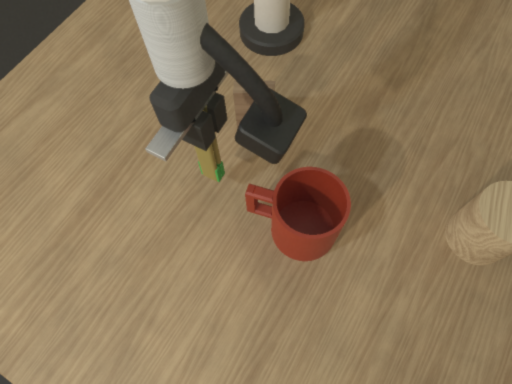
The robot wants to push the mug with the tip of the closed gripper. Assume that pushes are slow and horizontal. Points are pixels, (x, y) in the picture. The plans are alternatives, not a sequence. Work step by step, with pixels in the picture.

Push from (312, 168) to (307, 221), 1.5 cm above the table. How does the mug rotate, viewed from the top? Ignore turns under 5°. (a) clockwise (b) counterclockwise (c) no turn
Center of mass: (300, 216)
Looking along the push, its line passes 0.9 cm left of the center of mass.
Pushing on the left turns it clockwise.
Answer: a

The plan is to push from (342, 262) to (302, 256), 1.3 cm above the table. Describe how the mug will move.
Center of mass: (300, 216)
Looking along the push, its line passes 3.5 cm left of the center of mass.
Pushing on the left turns it clockwise.
Answer: It slides, and turns clockwise by about 30° (seen from above).

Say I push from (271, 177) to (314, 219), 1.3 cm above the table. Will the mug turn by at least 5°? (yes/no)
Center of mass: (300, 216)
Looking along the push, its line passes 1.6 cm left of the center of mass.
Pushing on the left turns it clockwise.
Answer: yes

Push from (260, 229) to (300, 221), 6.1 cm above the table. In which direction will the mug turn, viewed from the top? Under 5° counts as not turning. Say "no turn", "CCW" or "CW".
Center of mass: (300, 216)
Looking along the push, its line passes 1.4 cm right of the center of mass.
Pushing on the right turns it counterclockwise.
Answer: CCW

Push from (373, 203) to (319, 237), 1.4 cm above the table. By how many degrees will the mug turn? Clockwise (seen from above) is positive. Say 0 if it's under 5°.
Center of mass: (300, 216)
Looking along the push, its line passes 2.4 cm left of the center of mass.
Pushing on the left turns it clockwise.
Answer: 27
